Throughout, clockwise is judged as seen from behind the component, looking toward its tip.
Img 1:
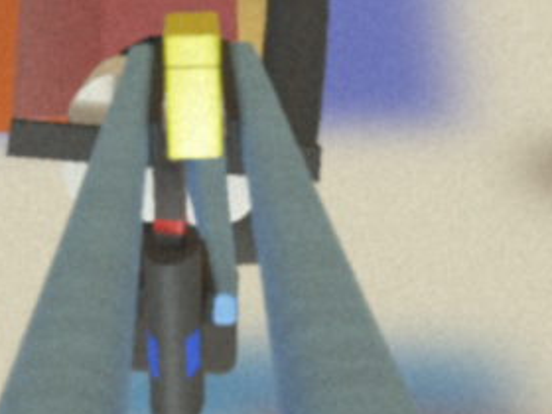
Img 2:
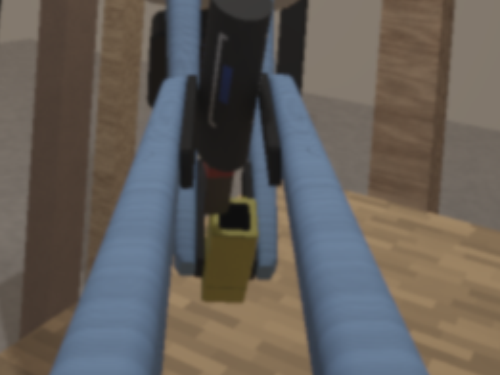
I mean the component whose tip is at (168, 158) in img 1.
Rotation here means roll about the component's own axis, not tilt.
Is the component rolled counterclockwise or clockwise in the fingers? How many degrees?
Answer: counterclockwise, 12.4°
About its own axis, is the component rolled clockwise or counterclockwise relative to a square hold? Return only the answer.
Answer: counterclockwise
